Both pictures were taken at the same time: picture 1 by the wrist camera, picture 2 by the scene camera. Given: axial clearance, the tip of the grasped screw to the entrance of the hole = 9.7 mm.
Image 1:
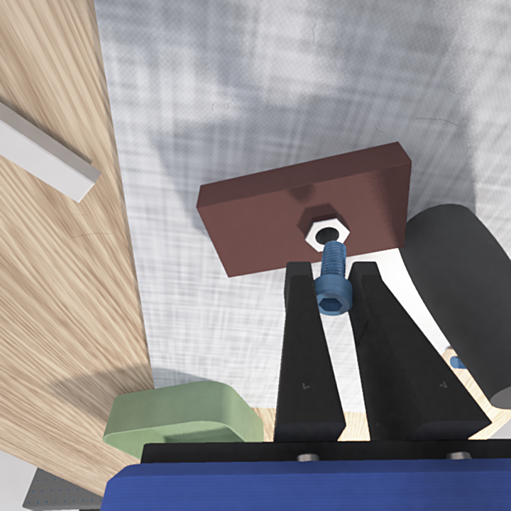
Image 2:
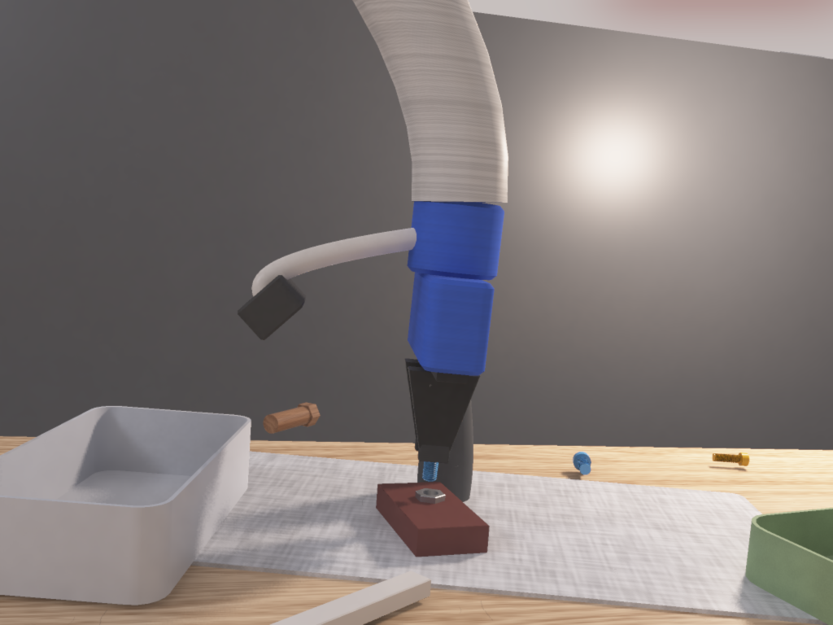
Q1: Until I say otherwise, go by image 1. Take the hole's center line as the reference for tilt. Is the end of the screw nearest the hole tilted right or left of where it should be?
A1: right
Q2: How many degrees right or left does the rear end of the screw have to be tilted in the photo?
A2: 12° right.
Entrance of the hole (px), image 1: (327, 236)
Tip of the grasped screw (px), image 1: (334, 248)
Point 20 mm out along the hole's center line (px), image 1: (335, 268)
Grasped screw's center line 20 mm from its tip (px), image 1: (332, 283)
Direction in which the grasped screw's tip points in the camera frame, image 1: [0.21, -0.69, 0.69]
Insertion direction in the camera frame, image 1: [-0.01, -0.70, 0.71]
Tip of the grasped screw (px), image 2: (429, 478)
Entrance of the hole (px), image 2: (430, 492)
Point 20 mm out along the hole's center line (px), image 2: (432, 463)
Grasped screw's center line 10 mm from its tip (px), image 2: (430, 464)
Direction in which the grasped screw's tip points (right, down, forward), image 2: [-0.10, 0.94, 0.33]
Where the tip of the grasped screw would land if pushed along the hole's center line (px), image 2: (428, 491)
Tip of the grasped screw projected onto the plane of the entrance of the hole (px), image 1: (330, 234)
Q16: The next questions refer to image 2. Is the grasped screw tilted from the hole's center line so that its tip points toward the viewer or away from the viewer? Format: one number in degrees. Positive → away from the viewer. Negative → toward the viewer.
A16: 13
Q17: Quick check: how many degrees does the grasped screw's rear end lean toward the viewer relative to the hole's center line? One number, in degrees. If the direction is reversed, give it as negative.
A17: 13
